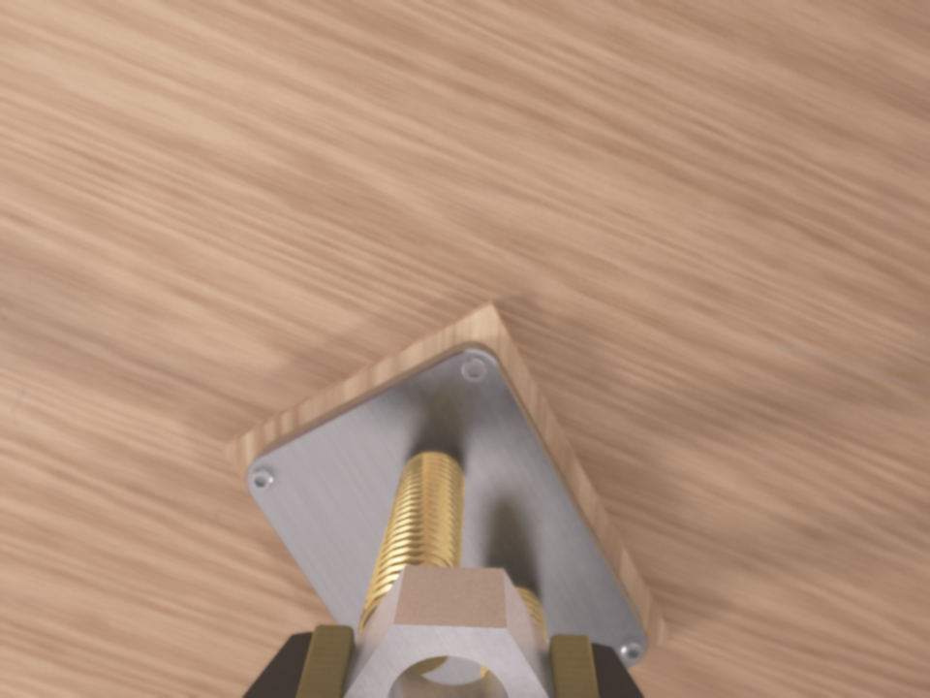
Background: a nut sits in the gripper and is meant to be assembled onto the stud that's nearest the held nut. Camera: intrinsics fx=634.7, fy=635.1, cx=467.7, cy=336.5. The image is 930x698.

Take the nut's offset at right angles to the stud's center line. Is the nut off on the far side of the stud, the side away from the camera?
No
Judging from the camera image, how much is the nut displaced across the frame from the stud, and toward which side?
7.1 mm toward the right
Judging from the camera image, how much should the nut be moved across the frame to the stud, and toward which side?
7.1 mm toward the left
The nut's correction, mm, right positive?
-7.1 mm
